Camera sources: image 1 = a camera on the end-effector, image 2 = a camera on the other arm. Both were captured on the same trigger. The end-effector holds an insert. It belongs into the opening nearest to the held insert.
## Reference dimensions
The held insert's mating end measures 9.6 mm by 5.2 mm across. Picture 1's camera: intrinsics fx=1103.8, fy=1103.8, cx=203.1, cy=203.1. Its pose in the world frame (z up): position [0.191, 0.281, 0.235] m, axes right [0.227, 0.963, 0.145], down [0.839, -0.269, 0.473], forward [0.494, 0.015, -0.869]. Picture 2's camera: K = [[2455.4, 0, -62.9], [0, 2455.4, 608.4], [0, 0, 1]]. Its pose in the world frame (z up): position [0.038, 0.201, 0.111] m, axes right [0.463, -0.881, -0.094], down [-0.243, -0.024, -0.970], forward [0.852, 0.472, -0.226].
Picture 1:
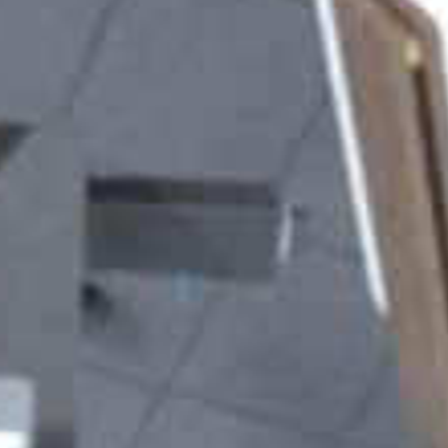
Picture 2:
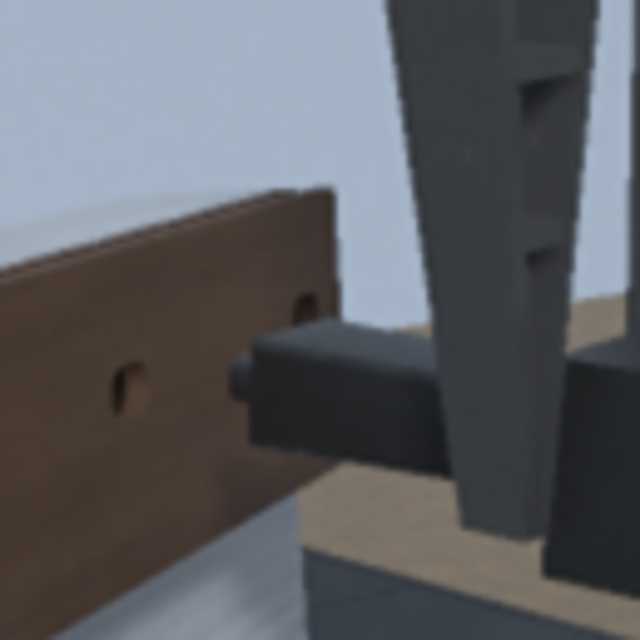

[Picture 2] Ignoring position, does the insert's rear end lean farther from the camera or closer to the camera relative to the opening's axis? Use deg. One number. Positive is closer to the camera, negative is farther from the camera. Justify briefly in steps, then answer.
If it were straight, the insert would be seen about 69° from end-on
It's seen about 53° from end-on
Its rear end leans 69 - 53 = 16° closer to the camera, so its tip points farther from the camera
Answer: 16

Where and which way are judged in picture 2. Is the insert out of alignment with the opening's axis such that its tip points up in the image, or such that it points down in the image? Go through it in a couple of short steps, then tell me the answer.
Tip at [253, 374]
30 mm back along its center line: [480, 416]
If it were straight, that would be at [519, 369]
The difference has a component of 46.7 px down in the image
At about 9.56 px/mm, that's 46.7 / 9.56 = 4.9 mm
Its rear end leans asin(4.9 / 30) = 9° that way, so its tip points up in the image
Answer: up

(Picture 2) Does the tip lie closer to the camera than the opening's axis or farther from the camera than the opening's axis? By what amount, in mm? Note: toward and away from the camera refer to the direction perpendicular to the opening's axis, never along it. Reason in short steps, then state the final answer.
Picture 2: tip at [253, 374], opening at [130, 392]
Picture 1: tip at [305, 235], opening at [392, 215]
Let g be the gap along the axis, d the offset away from picture 2's camera, and s the offset downward in picture 2
s ≈ -1.7 mm
In picture 2 it looks 13.8 mm out along the axis: 0.92 g + 0.4 d = 13.8
In picture 1 it looks -0.8 mm across the axis (down is positive): 0.74 d - 0.67 s = -0.8
Solving: g = 16.1 mm, d = -2.6 mm
Answer: closer, 2.6 mm

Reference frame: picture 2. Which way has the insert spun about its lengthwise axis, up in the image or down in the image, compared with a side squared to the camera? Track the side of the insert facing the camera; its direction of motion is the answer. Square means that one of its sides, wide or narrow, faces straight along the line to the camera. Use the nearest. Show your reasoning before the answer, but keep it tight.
Across its tip, its midline runs from [253, 396] to [253, 353]
Square to the camera, that would run from [249, 396] to [257, 352]
So it's rolled about 17° down in the image
Answer: down
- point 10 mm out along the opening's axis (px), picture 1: [338, 230]
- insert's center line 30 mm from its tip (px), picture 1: [135, 224]
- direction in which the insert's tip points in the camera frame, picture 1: [1.00, 0.06, 0.07]
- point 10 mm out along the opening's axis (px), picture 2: [210, 390]
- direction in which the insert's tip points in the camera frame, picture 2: [-0.70, -0.21, 0.68]
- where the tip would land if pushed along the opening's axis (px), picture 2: [121, 377]
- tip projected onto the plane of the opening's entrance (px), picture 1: [394, 210]
